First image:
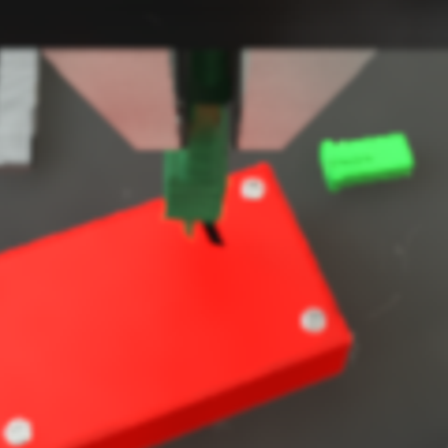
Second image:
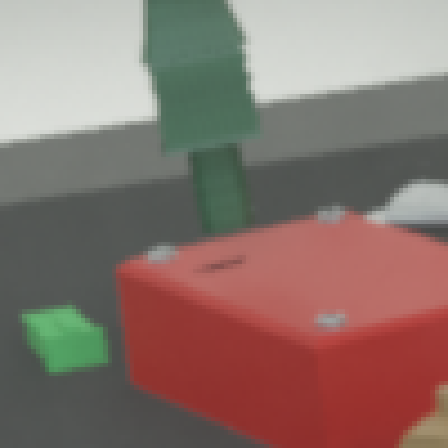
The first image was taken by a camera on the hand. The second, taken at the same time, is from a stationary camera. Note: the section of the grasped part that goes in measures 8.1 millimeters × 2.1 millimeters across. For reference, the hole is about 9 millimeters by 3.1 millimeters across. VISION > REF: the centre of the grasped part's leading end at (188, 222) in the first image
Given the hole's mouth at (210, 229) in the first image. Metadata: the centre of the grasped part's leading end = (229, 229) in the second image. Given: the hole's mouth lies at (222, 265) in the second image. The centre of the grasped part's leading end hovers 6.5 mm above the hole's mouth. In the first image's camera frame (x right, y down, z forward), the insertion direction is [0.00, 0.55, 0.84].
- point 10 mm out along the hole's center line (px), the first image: (211, 206)
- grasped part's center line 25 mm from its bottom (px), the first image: (197, 150)
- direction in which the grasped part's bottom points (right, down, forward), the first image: [-0.08, 0.60, 0.80]
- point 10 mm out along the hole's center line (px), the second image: (214, 201)
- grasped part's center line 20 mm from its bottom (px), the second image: (204, 100)
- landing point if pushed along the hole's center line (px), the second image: (234, 270)
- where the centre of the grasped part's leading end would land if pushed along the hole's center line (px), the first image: (188, 236)
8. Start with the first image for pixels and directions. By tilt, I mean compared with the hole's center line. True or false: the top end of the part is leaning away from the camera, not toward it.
True
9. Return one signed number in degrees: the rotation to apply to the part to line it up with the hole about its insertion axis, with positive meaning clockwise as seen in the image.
-21
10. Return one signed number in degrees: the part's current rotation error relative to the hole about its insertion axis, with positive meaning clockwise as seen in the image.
21
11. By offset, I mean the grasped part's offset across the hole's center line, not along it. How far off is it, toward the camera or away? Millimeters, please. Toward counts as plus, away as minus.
+1.5 mm
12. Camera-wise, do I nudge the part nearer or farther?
farther
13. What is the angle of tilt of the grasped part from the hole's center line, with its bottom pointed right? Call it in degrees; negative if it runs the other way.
-5
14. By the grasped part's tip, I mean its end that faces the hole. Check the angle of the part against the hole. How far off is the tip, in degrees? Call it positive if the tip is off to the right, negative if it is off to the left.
-5°
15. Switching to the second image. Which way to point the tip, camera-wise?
Away from the camera.
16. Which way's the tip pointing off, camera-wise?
Toward the camera.
